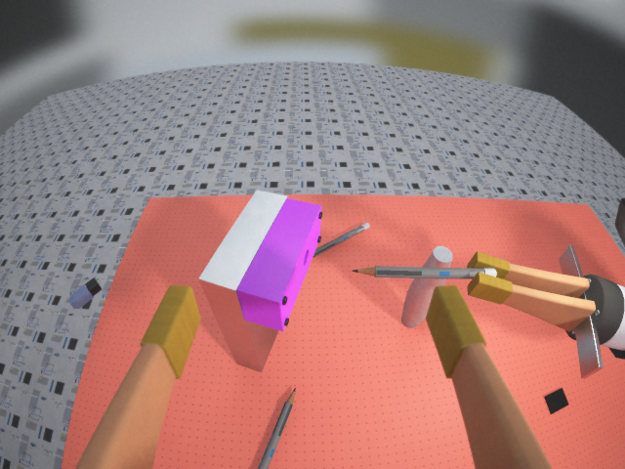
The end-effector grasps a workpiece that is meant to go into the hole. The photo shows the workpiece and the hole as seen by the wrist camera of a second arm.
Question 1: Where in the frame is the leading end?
(352, 270)

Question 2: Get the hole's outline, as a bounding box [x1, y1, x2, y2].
[303, 249, 308, 265]

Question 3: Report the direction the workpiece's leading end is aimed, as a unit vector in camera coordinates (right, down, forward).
[-0.99, -0.04, 0.11]

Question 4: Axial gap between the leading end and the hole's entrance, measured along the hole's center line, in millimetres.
35.4 mm

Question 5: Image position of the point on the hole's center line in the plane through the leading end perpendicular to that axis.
(352, 268)

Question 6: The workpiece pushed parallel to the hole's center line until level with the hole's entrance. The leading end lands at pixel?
(306, 259)

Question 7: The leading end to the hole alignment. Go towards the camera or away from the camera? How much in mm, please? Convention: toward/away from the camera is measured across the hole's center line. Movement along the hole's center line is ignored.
Can't tell exactly from this view: somewhere between 8.0 mm towards and 9.0 mm away. A closer look or another angle would help.

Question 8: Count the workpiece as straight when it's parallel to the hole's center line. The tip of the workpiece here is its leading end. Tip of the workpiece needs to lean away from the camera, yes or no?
Yes

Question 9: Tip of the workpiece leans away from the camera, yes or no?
No

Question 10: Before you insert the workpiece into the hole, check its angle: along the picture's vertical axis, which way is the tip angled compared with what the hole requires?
Down

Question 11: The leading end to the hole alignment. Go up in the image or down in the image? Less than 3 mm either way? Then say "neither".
neither

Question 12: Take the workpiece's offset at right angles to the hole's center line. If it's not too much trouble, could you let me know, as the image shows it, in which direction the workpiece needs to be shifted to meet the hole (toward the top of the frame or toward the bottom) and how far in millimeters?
Toward the top of the frame, 1.5 mm
